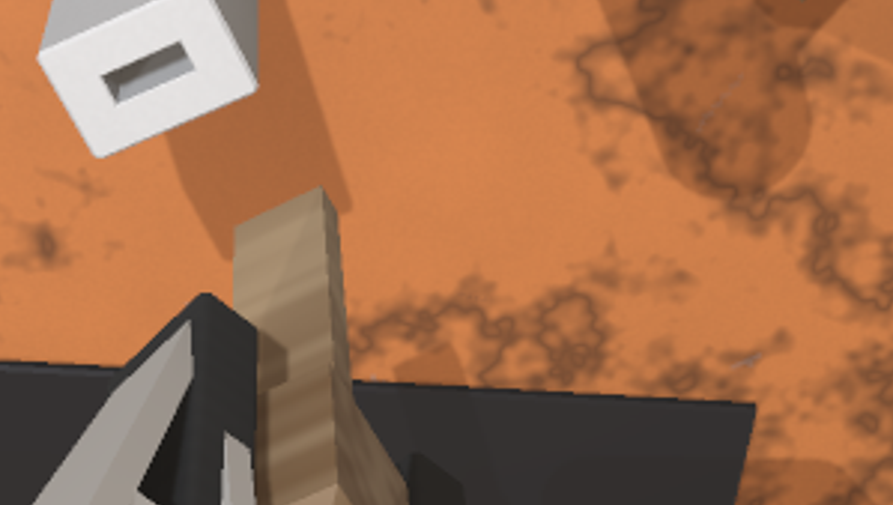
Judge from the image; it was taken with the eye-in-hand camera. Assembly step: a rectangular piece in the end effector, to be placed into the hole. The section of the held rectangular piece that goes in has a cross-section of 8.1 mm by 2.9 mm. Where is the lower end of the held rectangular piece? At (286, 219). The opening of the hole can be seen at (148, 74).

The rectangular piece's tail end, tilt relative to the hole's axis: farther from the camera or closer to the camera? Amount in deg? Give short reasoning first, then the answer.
If it were straight, the rectangular piece would be seen about 29° from end-on
It's seen about 29° from end-on
Its tail end leans 29 - 29 = 0°
So: 0 deg

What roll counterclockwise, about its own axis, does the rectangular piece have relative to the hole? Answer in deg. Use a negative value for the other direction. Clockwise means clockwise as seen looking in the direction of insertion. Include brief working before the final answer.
Across its tip, its midline runs from (242, 240) to (329, 198)
Matched to the hole, that would run from (241, 238) to (330, 200)
So it's rolled about 3° counterclockwise
So: 3

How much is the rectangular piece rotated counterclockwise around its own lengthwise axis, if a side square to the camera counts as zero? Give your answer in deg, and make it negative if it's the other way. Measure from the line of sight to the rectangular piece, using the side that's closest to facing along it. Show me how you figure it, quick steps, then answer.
Across its tip, its midline runs from (242, 240) to (329, 198)
Square to the camera, that would run from (236, 221) to (335, 218)
So it's rolled about 27° counterclockwise
So: 27

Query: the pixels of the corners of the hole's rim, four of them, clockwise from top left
(101, 77), (179, 42), (195, 70), (116, 104)

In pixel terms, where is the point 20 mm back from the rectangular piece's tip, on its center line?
(290, 353)

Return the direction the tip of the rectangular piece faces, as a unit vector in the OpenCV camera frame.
[-0.02, -0.45, 0.89]

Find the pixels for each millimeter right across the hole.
10.4

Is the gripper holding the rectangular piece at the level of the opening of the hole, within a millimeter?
No

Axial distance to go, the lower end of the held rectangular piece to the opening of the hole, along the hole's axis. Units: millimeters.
29.0 mm

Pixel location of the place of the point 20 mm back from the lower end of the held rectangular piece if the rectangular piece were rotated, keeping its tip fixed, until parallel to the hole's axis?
(290, 353)

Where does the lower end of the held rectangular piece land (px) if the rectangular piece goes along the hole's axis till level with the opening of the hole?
(281, 74)

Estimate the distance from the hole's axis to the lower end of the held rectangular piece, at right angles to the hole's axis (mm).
12.9

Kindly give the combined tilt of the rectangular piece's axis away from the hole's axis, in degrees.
0
